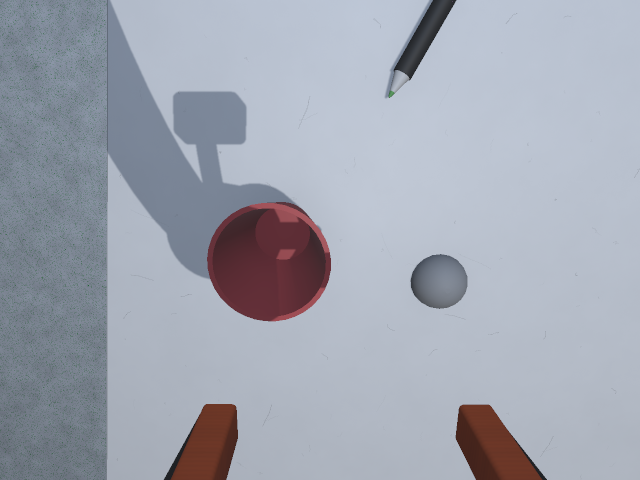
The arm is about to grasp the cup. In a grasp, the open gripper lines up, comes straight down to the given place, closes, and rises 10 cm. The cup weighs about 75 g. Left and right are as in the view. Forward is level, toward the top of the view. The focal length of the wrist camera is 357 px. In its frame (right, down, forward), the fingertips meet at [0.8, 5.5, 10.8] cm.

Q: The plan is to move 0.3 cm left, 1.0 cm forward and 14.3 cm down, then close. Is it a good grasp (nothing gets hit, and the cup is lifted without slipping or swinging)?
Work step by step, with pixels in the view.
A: Open fingertips: [276, 257] and [373, 258]
Their height above the table: 9.2 cm
Way in: clear.
The fingers overlap it by 0.8 cm from their tips.
Width at the pads: 0.5 cm
Once gripped, the pads press on it about 5° from head-on.
Weight: about 75 g
Center of mass: [277, 245], 3.9 cm horizontally from the middle of where it's gripped
The pads can hold that.
Answer: Yes

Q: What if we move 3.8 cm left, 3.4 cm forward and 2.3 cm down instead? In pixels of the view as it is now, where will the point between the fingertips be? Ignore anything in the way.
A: [232, 288]

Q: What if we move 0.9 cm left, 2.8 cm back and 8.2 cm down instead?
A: [316, 355]

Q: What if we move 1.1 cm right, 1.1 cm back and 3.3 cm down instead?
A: [367, 384]

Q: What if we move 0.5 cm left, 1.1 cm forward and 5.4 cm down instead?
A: [325, 311]

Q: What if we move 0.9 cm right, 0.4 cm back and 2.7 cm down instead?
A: [363, 377]

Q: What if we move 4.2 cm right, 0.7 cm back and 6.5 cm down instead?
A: [422, 336]

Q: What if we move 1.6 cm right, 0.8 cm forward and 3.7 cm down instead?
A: [379, 337]
